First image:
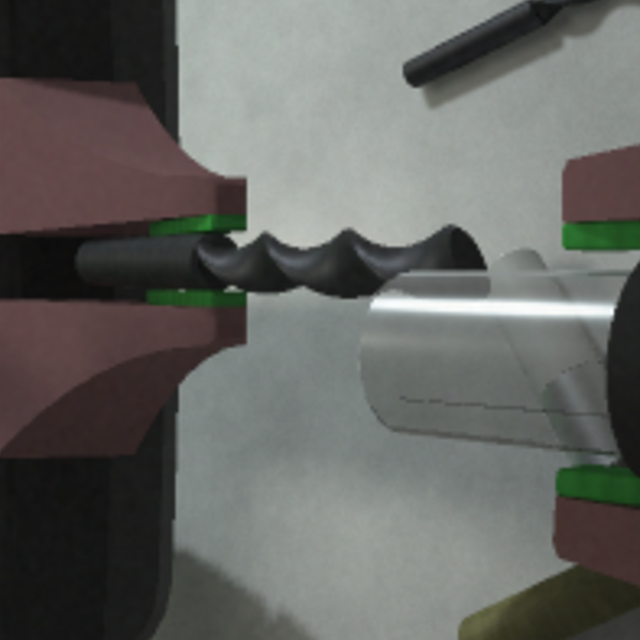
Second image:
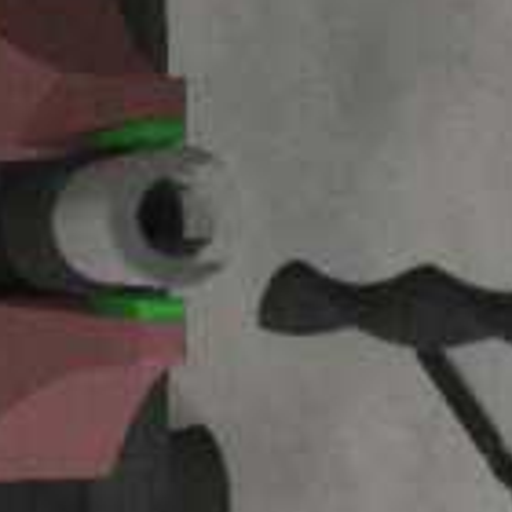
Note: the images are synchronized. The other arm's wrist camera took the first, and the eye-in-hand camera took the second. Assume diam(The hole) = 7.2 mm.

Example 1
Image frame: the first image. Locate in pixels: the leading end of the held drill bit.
(470, 264)
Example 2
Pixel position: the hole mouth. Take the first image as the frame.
(408, 352)
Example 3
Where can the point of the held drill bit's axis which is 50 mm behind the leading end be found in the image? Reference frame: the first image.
(207, 262)
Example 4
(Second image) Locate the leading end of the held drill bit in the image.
(277, 295)
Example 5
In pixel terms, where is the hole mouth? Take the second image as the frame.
(178, 215)
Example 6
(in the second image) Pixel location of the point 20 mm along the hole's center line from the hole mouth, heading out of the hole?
(257, 209)
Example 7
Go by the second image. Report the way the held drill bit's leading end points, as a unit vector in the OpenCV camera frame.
[-0.37, 0.00, 0.93]
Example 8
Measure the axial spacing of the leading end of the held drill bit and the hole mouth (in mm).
0.7 mm
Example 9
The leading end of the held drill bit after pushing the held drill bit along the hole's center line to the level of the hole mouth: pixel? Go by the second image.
(274, 295)
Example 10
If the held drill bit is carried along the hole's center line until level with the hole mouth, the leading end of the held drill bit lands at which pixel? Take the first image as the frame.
(477, 263)
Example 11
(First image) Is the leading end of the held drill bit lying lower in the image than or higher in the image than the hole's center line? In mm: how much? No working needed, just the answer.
higher, 7.0 mm
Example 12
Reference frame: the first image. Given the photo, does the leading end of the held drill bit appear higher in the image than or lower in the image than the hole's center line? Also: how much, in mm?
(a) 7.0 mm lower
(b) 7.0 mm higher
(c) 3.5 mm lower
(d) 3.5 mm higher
b
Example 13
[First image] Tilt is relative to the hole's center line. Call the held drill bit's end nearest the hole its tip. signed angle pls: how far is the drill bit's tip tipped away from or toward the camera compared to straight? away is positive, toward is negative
-16°
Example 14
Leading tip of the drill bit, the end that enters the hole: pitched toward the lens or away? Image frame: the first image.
Toward the lens
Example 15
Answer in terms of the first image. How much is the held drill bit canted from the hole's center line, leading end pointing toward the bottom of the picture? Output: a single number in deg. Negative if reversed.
1
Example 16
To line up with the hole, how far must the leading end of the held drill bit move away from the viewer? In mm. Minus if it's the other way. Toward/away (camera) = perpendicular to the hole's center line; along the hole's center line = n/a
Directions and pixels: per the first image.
-8.7
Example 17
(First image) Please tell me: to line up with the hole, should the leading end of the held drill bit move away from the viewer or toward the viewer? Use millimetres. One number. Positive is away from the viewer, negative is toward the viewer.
-8.7
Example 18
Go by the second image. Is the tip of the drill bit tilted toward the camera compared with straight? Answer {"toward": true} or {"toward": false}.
{"toward": true}
